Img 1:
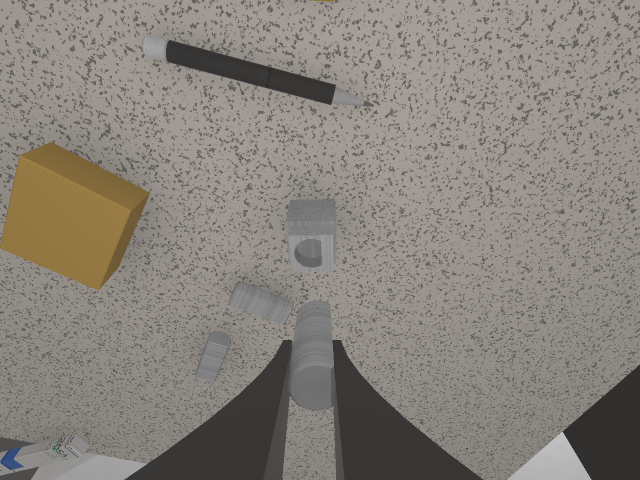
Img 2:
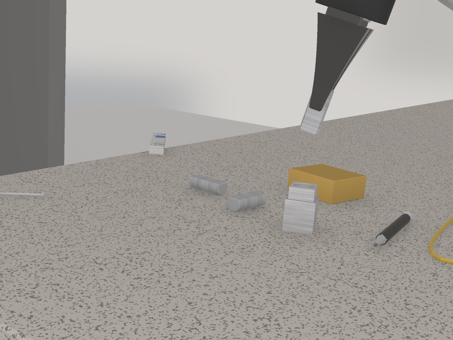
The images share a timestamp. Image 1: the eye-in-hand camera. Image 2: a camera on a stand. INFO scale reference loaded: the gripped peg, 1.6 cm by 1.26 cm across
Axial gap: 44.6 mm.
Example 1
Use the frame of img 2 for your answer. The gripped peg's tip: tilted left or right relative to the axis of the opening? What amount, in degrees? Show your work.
Tip at x=308, y=132
10 mm back along its center line: x=312, y=120
If it were straight, that would be at x=309, y=120
The difference has a component of 3.0 px right
At about 1.27 px/mm, that's 3.0 / 1.27 = 2.4 mm
Its back end leans asin(2.4 / 10) = 14° that way, so its tip points left
Final answer: left, 14 deg
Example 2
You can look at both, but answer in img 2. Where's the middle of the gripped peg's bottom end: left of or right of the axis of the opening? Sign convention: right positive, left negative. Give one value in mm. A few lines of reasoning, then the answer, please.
Tip at x=308, y=132, opening at x=303, y=185
Gap along the axis ≈ 44.6 mm
Pushed straight in, it lands at x=302, y=186
Its miss has a component of 0.8 px left
Scale that way ≈ 1.23 px/mm
Offset = 0.8 / 1.23 = 0.7 mm
Final answer: -0.7
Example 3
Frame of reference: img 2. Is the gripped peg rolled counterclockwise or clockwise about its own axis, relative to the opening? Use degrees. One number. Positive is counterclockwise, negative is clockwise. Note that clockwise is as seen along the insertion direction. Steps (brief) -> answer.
Across its tip, its midline runs from x=300, y=129 to x=316, y=135
Matched to the opening, that would run from x=299, y=129 to x=316, y=135
So it's rolled about 2° clockwise
Final answer: -2
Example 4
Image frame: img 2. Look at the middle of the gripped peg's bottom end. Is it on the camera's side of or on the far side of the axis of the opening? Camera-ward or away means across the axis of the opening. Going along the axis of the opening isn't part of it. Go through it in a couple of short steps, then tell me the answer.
Img 2: tip at x=308, y=132, opening at x=303, y=185
Img 1: tip at x=317, y=319, opening at x=311, y=254
Let g be the gap along the axis, d the offset away from img 2's camera, and s the offset to the right in img 2
s ≈ -0.7 mm
In img 2 it looks 42.5 mm out along the axis: 0.97 g + 0.24 d = 42.5
In img 1 it looks 3.6 mm across the axis (right is positive): -0.98 d - 0.2 s = 3.6
Solving: g = 44.7 mm, d = -3.5 mm
Final answer: camera's side
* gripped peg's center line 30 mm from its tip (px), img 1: x=317, y=370
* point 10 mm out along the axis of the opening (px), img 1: x=310, y=266
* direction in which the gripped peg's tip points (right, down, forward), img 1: [0.00, -0.28, 0.96]
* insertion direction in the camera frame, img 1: [0.01, -0.50, 0.86]
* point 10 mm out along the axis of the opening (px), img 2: x=304, y=173
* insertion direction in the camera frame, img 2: [-0.07, 0.97, 0.22]
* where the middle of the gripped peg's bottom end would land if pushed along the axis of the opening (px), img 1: x=319, y=254
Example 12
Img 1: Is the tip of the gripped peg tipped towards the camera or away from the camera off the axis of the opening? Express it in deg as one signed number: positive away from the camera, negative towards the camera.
+14
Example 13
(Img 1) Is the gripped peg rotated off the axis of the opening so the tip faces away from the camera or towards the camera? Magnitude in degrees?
away, 14 deg
